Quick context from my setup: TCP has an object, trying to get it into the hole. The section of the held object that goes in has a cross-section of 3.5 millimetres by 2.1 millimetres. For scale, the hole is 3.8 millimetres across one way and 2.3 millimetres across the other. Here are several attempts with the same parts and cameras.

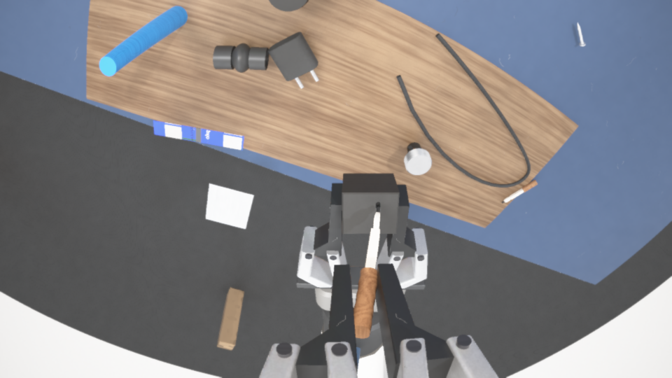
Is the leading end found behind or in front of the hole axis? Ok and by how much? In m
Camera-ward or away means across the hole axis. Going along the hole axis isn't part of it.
0.0000 m

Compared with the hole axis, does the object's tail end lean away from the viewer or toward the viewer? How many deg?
12 degrees away

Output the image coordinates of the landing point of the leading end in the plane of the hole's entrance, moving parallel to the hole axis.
[378, 205]

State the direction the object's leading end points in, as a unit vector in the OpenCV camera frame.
[0.18, -0.59, 0.79]

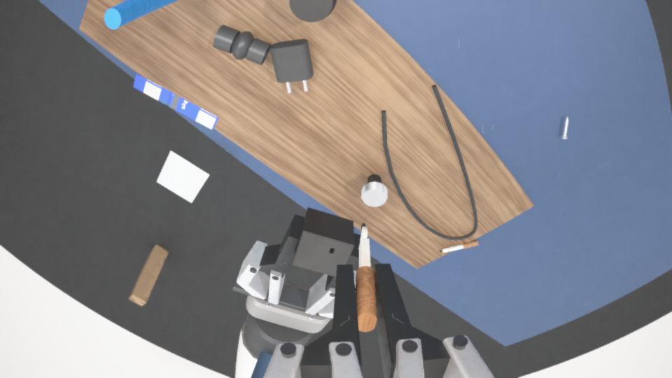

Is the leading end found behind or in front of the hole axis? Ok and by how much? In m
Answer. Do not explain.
0.0163 m in front

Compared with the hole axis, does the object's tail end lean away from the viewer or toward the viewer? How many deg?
1 degree toward

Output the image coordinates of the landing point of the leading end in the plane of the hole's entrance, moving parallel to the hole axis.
[363, 223]

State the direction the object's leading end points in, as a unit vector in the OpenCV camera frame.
[0.05, -0.39, 0.92]

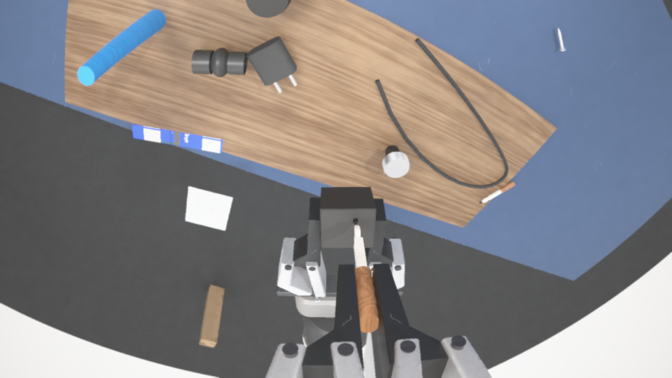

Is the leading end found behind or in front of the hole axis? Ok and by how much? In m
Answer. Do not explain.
0.0000 m

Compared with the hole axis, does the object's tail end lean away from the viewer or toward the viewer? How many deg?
0 degrees

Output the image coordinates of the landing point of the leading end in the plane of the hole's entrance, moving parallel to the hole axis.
[355, 221]

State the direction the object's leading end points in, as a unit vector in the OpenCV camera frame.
[-0.01, -0.41, 0.91]

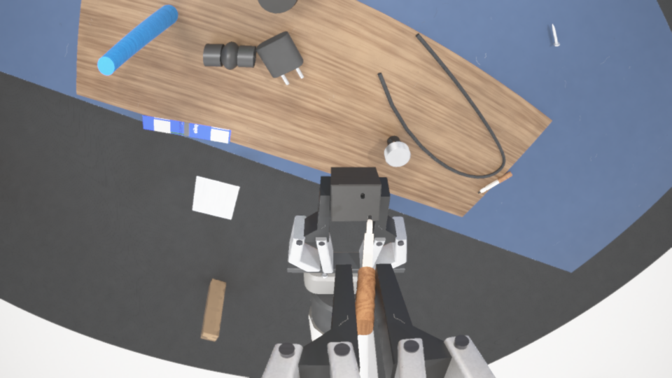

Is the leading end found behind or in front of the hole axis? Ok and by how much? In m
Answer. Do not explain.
0.0001 m in front

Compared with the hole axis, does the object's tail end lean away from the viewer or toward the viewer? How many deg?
3 degrees away

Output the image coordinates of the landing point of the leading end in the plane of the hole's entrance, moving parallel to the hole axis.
[365, 195]

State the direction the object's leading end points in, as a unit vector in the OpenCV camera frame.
[0.11, -0.49, 0.87]

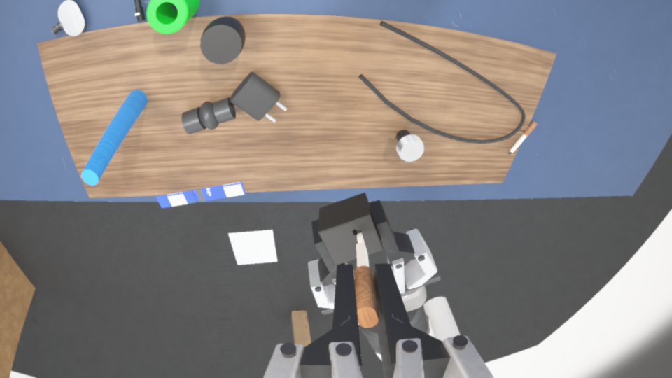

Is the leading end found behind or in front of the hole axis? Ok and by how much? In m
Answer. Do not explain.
0.0010 m in front

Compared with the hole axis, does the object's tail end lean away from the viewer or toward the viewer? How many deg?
7 degrees toward

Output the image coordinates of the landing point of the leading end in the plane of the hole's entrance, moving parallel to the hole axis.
[360, 230]

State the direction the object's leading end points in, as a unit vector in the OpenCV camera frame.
[0.03, -0.30, 0.95]

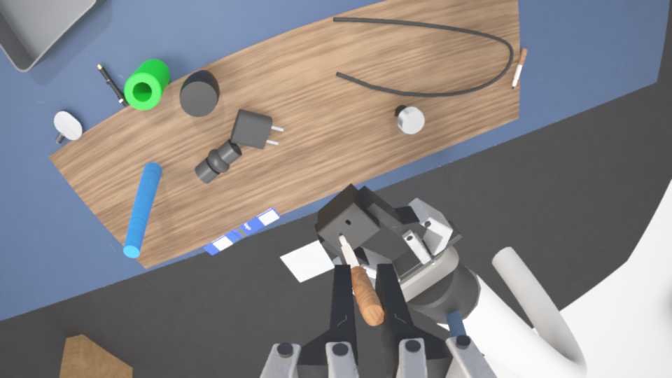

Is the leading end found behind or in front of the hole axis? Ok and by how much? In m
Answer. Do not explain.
0.0034 m in front

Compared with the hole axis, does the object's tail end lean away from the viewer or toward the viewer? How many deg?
8 degrees toward

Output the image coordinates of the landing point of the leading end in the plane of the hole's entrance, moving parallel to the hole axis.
[340, 217]

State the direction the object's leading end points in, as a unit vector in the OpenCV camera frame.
[-0.15, -0.27, 0.95]

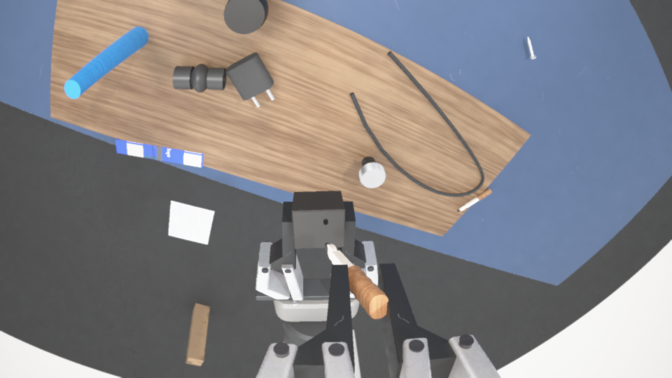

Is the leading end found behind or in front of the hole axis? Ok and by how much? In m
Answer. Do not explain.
0.0066 m behind

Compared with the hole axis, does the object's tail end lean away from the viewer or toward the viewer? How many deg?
11 degrees toward

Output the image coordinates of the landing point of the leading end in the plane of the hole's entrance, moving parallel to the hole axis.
[325, 232]

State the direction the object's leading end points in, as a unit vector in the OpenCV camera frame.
[-0.28, -0.15, 0.95]

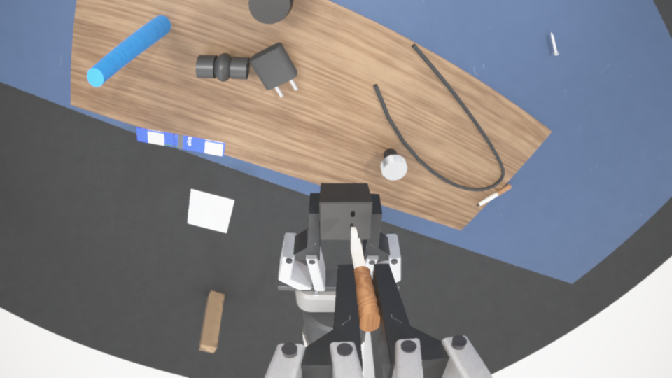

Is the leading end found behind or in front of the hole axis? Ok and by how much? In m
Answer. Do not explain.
0.0003 m in front

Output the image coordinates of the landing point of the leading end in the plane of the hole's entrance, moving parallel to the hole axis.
[350, 213]

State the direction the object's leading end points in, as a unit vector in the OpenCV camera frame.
[-0.05, -0.39, 0.92]
